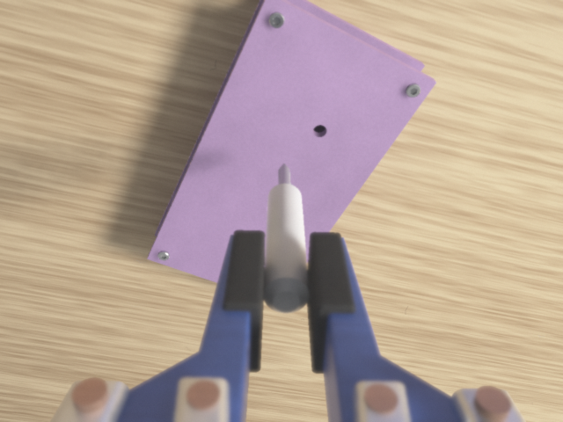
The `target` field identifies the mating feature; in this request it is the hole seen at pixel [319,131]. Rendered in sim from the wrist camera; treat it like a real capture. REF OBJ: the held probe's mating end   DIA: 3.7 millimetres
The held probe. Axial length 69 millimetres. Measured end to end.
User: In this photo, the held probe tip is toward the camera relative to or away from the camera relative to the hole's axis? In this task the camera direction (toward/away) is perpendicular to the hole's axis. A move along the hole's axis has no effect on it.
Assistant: Away

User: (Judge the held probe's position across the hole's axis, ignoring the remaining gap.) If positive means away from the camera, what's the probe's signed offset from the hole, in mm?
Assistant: +3.3 mm

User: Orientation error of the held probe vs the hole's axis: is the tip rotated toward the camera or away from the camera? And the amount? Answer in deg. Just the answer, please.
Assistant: Away, 7°

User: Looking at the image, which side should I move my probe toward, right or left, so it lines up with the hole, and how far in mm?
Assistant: Right, 13.1 mm

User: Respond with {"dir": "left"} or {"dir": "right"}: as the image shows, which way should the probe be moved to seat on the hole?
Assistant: {"dir": "right"}

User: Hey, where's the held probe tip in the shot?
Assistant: (284, 164)

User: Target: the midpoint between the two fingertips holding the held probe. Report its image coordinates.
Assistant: (286, 262)

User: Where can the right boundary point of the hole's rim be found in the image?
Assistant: (326, 130)

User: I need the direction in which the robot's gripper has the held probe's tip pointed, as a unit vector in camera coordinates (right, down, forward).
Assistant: [0.00, -0.49, 0.87]

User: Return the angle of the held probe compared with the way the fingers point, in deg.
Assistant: 0°

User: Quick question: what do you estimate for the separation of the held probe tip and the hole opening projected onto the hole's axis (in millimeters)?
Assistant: 14.1 mm

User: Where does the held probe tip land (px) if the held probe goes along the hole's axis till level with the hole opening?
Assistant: (283, 143)

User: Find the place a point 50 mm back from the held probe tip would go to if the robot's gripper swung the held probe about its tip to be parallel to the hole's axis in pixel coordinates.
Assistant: (287, 269)
